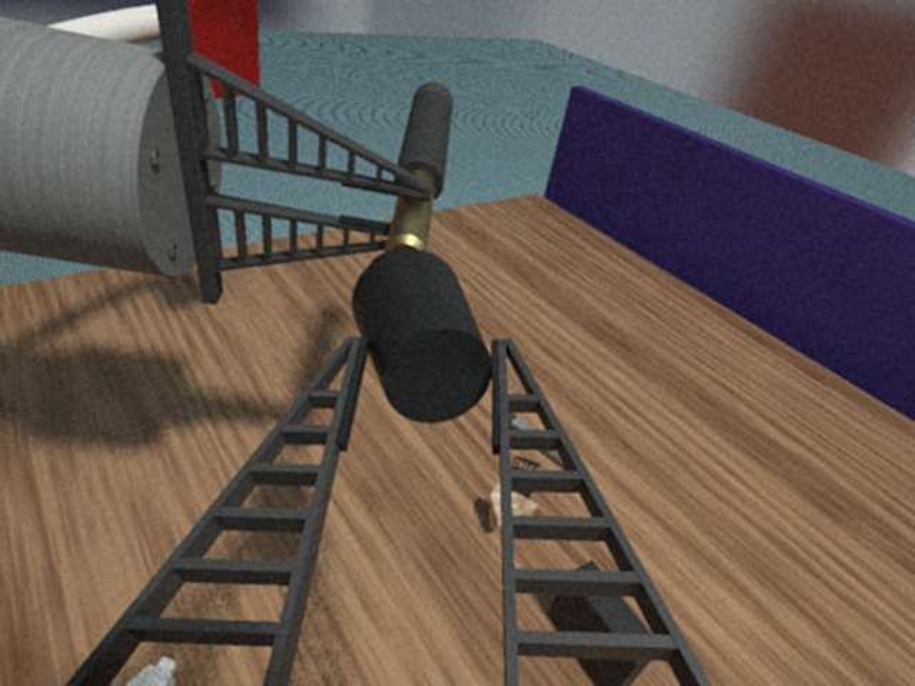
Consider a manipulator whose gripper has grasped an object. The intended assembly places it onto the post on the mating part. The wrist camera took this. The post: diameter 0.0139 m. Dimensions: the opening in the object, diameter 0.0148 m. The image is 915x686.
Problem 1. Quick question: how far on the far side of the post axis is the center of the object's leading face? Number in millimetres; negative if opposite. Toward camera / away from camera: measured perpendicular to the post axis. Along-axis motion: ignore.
-0.1
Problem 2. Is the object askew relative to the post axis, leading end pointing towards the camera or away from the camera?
away
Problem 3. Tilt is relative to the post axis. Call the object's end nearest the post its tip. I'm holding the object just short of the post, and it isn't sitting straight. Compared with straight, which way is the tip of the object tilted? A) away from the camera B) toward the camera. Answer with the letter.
A
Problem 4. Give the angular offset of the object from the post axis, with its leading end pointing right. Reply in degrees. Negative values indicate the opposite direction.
-13
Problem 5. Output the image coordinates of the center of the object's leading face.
(400, 284)
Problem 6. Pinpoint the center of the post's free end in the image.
(405, 255)
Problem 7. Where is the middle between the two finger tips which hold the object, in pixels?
(429, 343)
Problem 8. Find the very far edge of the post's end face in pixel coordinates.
(403, 267)
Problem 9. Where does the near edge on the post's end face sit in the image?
(407, 243)
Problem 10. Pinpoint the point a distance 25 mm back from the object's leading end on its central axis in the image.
(415, 320)
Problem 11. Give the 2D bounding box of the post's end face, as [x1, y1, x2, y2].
[390, 243, 420, 267]
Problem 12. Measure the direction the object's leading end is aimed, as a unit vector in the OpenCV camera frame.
[-0.25, -0.48, 0.84]
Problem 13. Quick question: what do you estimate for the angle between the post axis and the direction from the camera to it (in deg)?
36
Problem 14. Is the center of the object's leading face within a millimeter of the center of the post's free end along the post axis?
no
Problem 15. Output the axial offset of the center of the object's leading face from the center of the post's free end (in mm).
15.6
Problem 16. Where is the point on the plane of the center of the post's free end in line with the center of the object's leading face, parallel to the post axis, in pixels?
(405, 255)
